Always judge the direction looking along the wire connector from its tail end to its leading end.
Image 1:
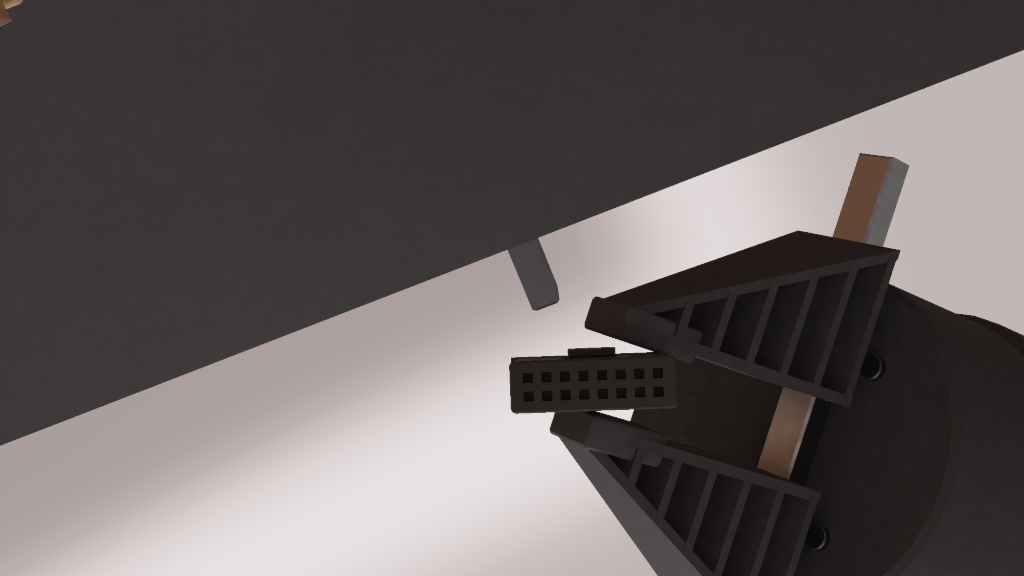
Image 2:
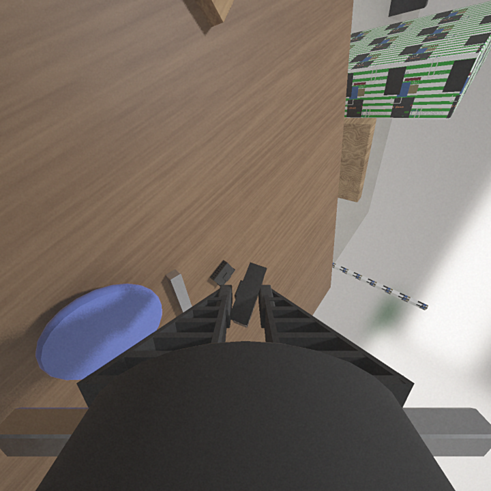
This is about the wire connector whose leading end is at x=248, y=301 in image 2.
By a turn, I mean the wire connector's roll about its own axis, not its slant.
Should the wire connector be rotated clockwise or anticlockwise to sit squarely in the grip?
Anticlockwise
